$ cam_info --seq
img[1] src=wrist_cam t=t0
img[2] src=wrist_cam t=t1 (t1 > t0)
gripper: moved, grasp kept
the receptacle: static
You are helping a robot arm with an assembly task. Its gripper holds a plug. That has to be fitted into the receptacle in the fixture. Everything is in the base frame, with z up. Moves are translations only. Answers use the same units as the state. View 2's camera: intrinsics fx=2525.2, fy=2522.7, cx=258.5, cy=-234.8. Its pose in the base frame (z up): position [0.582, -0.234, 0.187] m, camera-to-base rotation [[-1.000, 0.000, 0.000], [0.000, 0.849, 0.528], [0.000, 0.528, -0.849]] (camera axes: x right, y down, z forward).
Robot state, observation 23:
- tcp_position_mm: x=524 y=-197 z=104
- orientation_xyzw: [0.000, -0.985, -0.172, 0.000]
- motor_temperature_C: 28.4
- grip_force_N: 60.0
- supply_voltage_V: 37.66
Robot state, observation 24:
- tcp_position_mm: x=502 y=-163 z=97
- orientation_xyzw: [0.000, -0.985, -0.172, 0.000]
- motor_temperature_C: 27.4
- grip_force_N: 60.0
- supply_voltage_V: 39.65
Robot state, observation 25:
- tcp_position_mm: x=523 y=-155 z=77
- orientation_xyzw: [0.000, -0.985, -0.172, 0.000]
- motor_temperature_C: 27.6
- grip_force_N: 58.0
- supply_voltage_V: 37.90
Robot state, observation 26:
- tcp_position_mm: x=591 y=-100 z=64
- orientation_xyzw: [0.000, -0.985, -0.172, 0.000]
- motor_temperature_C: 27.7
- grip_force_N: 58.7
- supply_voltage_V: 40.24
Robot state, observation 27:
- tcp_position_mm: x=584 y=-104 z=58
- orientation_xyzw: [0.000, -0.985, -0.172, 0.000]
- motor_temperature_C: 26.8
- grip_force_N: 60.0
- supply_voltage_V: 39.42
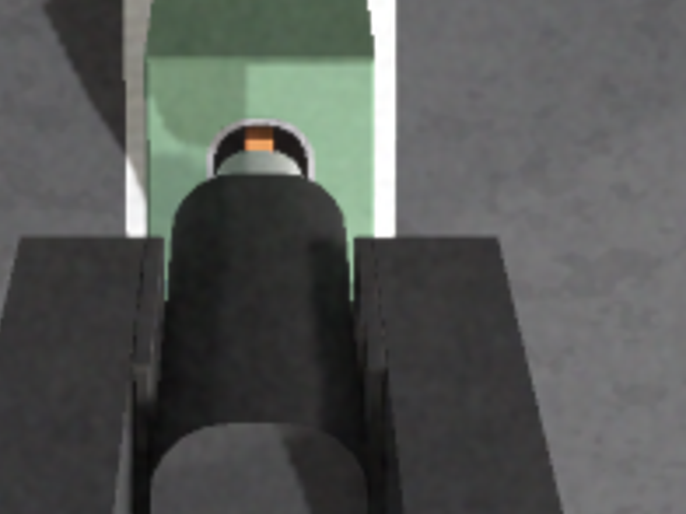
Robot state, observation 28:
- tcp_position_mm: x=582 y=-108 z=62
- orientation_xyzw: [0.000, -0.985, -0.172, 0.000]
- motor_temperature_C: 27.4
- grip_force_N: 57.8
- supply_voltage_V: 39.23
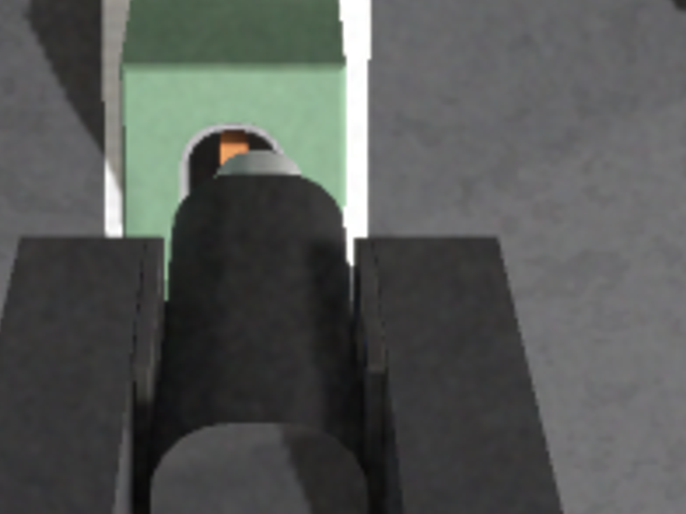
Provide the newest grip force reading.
57.8 N
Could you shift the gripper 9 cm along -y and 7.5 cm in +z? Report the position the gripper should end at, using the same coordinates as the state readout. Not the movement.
x=582 y=-198 z=137
